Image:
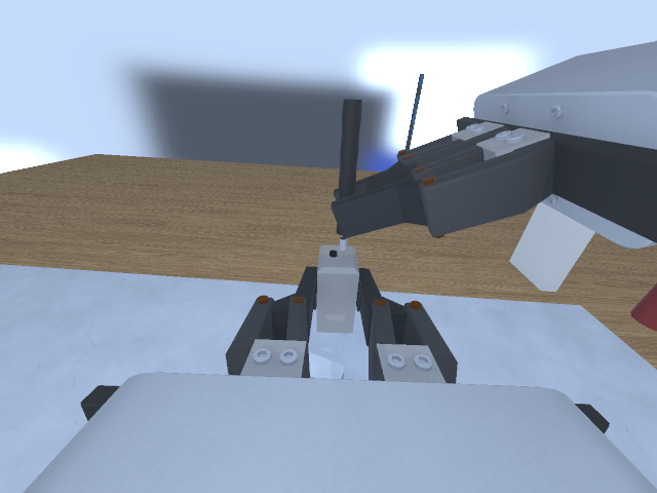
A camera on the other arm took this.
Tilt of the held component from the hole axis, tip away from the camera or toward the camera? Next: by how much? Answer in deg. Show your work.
If it were straight, the held component would be seen about 60° from end-on
It's seen about 61° from end-on
Its rear end leans 61 - 60 = 1° away from the camera, so its tip points toward the camera
Answer: toward, 1 deg

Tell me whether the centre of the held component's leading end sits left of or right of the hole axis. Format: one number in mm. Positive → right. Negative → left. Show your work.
Tip at [342, 248], hole at [333, 253]
Gap along the axis ≈ 4.8 mm
Pushed straight in, it lands at [342, 255]
Its miss has a component of 9.2 px right
Scale that way ≈ 1.73 px/mm
Offset = 9.2 / 1.73 = 5.3 mm
Answer: 5.3
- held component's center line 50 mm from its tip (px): [349, 155]
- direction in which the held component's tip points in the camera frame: [-0.03, 0.87, 0.49]
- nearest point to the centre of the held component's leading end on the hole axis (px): [333, 246]
